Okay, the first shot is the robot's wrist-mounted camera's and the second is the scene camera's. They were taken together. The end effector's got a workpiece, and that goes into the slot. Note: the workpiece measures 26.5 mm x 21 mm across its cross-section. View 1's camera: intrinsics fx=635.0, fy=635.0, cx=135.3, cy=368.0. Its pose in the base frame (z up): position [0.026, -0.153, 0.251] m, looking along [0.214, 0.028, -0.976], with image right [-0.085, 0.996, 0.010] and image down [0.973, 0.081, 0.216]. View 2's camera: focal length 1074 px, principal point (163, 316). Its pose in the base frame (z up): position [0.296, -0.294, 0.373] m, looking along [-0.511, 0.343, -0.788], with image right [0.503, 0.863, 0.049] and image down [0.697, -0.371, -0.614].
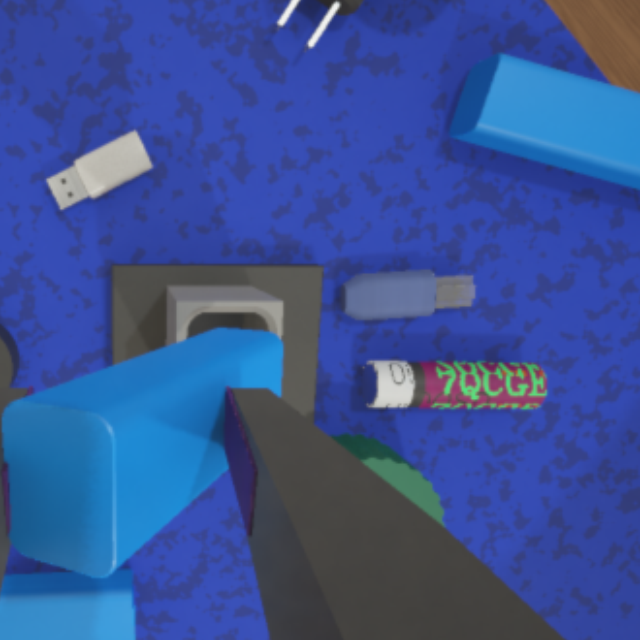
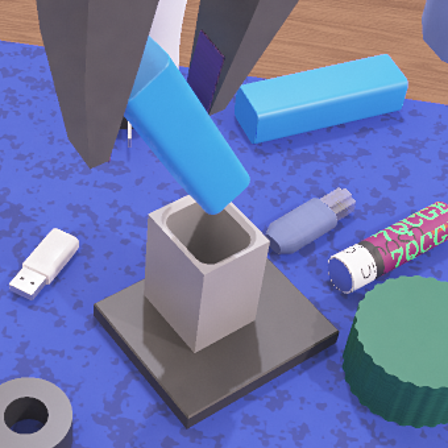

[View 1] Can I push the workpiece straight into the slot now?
No. Tilt the workpiece's tail end 30° right, pivoting on its tip. Then slide it straight in.
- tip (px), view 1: (243, 378)
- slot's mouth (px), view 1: (228, 362)
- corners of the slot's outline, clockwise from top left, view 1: (187, 312), (271, 312), (267, 410), (185, 410)
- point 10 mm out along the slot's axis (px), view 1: (233, 369)
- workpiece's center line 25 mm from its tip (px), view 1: (206, 399)
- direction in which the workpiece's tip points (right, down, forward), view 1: [0.48, -0.19, 0.85]
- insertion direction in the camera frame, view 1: [-0.01, -0.22, 0.98]
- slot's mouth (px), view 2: (208, 227)
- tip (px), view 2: (212, 178)
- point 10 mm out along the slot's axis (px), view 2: (210, 210)
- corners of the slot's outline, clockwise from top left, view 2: (160, 216), (211, 191), (257, 239), (206, 265)
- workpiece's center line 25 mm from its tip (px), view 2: (190, 148)
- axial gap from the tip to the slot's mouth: 26.1 mm
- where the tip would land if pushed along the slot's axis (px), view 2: (206, 225)
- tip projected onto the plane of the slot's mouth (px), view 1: (228, 358)
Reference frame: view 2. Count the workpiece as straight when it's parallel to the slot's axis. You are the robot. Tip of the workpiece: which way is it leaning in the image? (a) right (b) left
a
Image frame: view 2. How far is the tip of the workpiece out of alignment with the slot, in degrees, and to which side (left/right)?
22 degrees, right
